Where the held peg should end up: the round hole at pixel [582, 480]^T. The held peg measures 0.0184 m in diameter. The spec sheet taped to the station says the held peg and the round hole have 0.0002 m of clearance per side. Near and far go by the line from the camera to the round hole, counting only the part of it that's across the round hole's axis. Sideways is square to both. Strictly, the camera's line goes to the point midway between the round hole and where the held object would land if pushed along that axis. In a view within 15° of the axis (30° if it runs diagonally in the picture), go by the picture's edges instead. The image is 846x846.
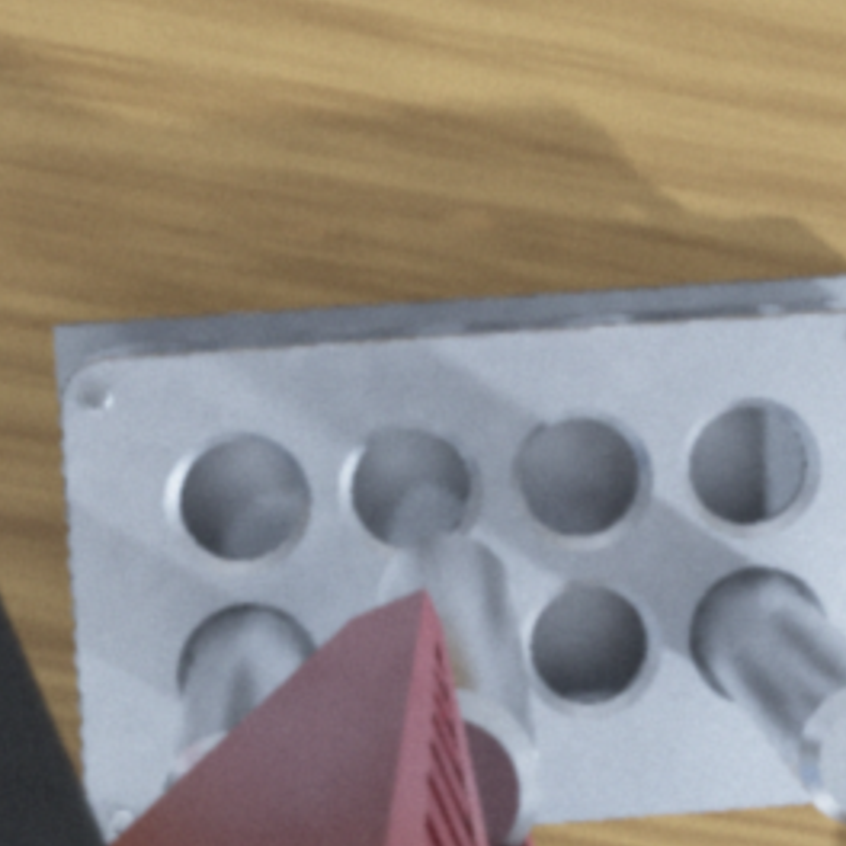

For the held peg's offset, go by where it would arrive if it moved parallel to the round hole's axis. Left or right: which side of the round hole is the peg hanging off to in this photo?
left
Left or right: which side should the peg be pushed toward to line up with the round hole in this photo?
right
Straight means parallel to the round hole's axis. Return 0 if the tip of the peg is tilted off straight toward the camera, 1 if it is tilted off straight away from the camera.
1
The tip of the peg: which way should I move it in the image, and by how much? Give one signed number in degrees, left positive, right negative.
5°
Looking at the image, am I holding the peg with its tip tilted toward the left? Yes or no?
No
